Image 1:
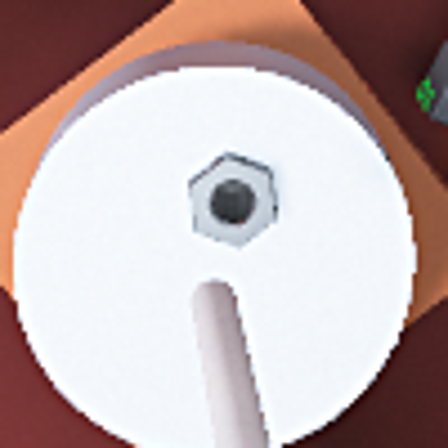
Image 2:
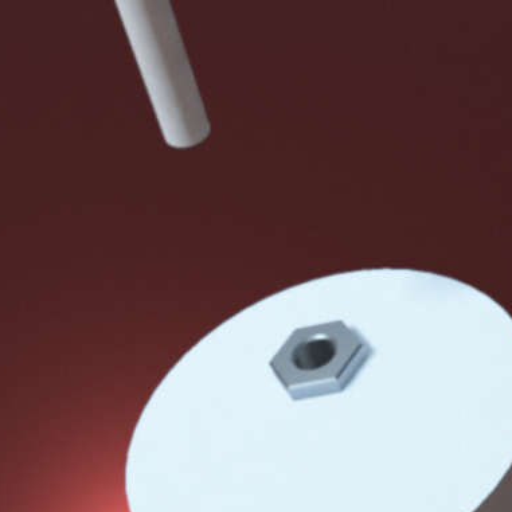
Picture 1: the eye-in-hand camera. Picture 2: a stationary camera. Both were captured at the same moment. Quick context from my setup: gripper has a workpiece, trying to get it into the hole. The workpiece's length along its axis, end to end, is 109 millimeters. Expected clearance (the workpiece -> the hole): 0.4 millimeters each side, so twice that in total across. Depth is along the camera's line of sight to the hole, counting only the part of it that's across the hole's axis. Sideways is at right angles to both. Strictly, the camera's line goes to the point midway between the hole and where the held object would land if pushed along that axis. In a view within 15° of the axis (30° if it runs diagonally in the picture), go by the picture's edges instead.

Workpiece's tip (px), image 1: (213, 300)
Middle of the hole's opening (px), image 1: (232, 203)
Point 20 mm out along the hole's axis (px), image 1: (234, 244)
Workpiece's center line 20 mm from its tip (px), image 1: (228, 376)
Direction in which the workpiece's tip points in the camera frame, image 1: [-0.15, -0.17, 0.97]
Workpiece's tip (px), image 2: (187, 132)
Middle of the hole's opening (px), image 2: (314, 352)
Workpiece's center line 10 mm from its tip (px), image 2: (166, 71)
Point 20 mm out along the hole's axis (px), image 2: (270, 257)
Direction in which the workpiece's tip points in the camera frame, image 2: [0.13, 0.66, 0.74]
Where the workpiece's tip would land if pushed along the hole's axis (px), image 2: (295, 359)
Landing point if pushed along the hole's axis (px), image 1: (213, 200)

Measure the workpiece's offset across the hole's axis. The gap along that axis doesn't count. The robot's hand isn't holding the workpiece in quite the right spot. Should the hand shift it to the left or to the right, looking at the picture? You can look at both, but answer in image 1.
It should shift it to the right.

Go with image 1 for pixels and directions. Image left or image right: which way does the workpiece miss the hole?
Image left

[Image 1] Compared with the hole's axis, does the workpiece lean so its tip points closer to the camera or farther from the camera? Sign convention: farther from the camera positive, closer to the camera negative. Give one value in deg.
-6

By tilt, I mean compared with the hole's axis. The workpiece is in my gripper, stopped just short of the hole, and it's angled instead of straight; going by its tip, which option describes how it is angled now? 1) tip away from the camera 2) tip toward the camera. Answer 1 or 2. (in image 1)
2

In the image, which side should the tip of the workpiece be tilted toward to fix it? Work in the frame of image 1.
Right

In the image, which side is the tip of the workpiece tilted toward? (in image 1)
Left
